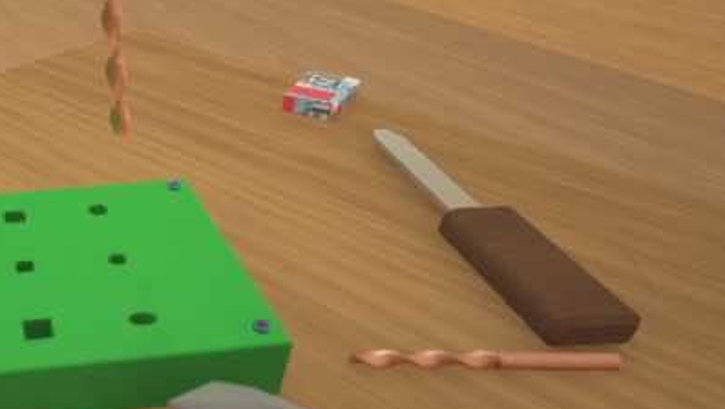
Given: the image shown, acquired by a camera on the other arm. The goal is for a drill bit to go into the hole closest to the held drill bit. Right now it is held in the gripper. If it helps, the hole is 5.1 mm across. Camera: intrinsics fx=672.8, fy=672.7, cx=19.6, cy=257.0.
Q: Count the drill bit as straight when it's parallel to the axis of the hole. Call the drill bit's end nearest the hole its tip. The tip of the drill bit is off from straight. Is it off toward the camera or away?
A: away

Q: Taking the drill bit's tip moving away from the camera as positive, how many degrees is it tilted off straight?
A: 5°

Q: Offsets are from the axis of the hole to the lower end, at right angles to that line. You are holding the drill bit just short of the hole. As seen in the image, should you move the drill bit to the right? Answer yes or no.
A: Yes

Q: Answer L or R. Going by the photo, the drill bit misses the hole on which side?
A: L

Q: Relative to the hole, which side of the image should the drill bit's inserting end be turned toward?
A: Left

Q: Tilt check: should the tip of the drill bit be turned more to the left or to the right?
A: left

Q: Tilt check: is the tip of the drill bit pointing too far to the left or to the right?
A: right
